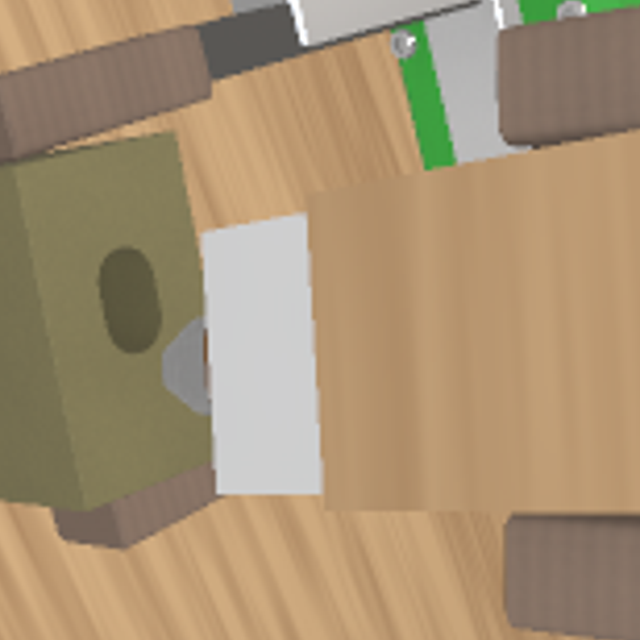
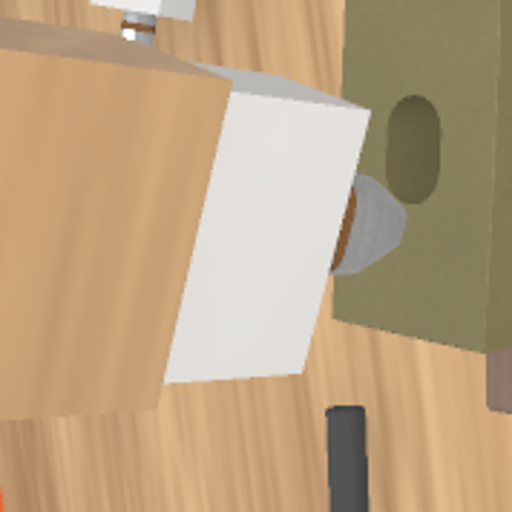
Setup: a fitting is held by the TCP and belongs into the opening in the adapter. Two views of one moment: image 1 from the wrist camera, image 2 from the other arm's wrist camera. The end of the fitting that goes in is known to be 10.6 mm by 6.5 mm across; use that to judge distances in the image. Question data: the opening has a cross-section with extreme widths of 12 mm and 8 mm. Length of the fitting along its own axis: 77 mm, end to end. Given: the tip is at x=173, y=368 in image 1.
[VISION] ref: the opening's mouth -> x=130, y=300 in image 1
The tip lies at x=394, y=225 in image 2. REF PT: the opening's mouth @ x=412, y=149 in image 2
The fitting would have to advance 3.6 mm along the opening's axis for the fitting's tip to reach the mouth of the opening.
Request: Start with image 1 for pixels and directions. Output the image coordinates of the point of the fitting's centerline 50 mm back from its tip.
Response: x=524, y=337
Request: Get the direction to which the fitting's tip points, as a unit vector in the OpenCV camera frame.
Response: [-0.65, 0.06, 0.75]
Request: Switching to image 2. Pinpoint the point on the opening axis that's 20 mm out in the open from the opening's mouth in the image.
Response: x=275, y=149
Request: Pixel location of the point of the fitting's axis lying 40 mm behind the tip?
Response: x=65, y=212
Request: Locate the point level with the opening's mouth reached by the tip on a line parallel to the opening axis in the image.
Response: x=416, y=224
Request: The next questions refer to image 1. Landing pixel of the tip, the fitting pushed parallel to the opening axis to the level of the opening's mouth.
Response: x=152, y=368
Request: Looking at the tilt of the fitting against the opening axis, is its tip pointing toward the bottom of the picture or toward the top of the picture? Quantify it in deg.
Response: down, 4°
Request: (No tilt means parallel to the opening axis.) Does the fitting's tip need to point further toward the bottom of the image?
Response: No
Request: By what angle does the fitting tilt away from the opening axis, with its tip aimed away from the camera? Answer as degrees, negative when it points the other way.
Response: 2
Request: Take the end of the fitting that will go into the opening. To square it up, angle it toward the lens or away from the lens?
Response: Toward the lens
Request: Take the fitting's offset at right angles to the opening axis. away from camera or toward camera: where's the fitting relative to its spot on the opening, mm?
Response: away from camera, 3 mm
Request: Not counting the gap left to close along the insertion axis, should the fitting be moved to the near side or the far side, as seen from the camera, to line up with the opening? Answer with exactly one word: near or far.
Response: near
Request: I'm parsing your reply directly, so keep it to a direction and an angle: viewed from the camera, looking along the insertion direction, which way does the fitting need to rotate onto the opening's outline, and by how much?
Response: counterclockwise 13°
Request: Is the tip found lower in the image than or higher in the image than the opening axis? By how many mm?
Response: lower, 8 mm
